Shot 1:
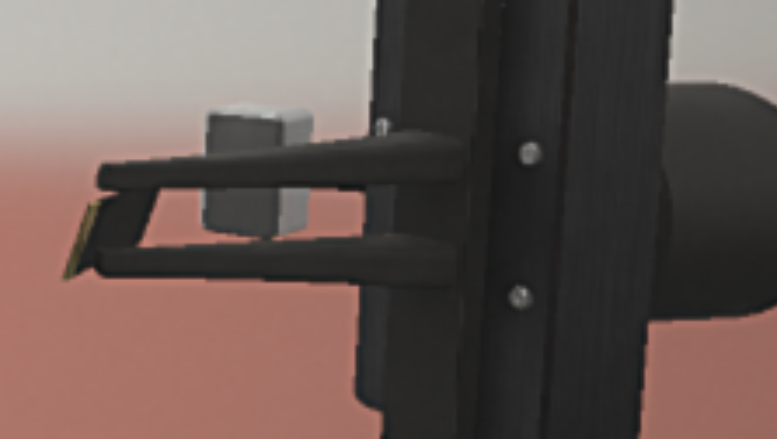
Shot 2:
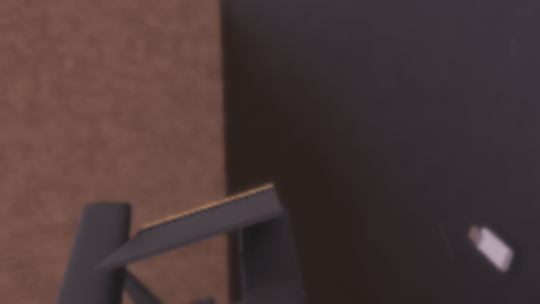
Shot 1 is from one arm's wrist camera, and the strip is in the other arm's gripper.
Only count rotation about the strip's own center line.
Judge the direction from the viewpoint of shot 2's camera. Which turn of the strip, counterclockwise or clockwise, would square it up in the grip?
clockwise
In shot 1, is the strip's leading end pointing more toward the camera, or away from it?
toward
